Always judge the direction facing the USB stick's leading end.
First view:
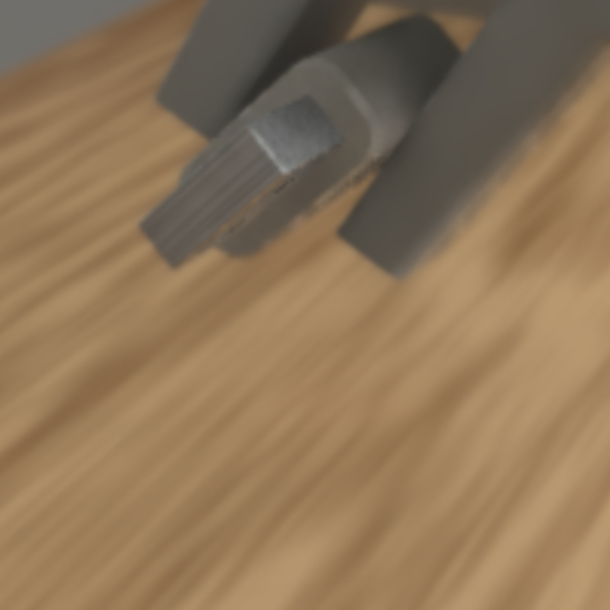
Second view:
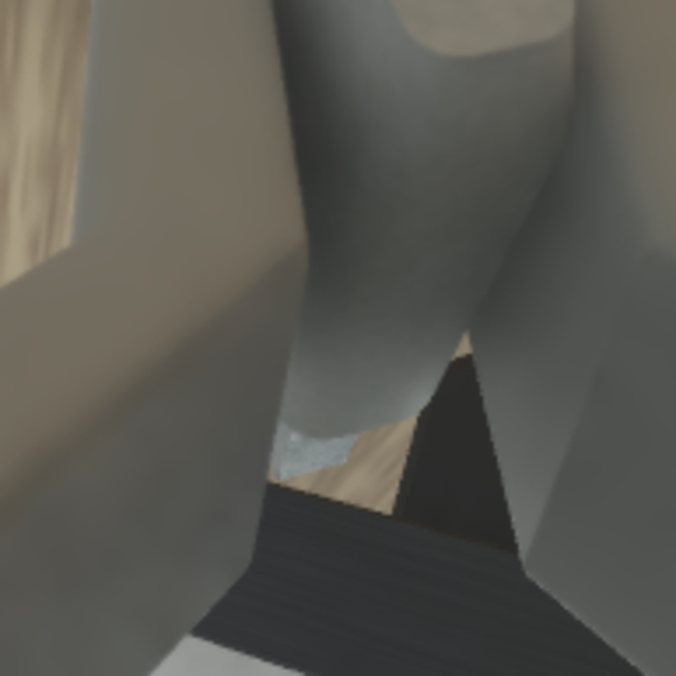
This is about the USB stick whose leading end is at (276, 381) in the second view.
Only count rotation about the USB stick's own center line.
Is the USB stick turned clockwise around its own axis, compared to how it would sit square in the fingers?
Yes

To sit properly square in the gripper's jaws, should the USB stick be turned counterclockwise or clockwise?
Counterclockwise
